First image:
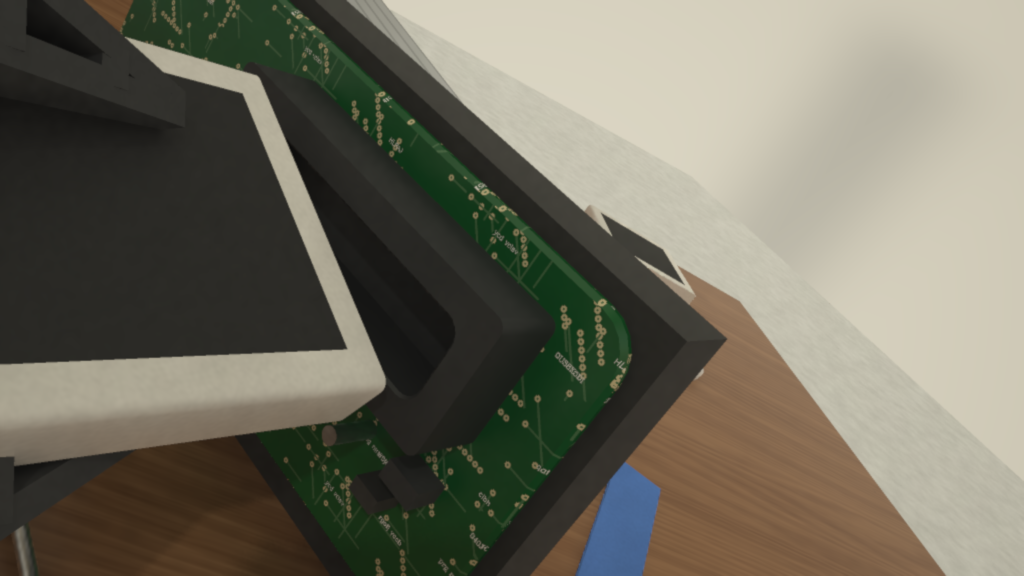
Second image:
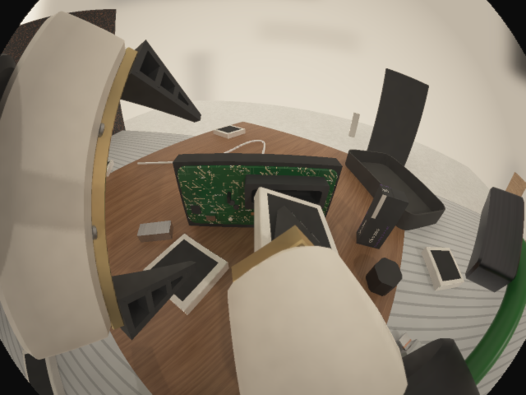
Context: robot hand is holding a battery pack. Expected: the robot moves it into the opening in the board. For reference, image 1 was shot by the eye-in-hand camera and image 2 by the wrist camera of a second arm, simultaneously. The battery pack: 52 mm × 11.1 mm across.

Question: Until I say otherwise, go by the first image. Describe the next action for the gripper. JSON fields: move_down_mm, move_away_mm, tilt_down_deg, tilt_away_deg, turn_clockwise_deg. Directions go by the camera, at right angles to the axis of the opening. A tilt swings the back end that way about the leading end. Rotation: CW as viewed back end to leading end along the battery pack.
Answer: {"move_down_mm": 0.0, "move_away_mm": 0.6, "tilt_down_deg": 0, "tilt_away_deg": 0, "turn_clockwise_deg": -19}

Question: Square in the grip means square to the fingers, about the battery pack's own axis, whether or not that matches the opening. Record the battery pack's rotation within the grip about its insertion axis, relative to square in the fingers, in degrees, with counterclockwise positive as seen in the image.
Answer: +31°
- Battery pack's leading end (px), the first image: (295, 240)
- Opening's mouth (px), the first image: (323, 242)
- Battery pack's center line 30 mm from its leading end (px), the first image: (90, 219)
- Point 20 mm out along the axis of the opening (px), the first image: (207, 231)
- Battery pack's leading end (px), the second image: (289, 202)
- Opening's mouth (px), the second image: (287, 197)
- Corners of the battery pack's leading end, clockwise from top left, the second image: (259, 186), (321, 205), (313, 215), (253, 198)
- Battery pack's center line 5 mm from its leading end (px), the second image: (290, 206)
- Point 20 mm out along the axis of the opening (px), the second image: (291, 215)
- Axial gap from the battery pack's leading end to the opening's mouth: 5.8 mm
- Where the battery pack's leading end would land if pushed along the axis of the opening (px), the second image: (288, 197)
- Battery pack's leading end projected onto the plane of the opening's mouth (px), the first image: (326, 243)
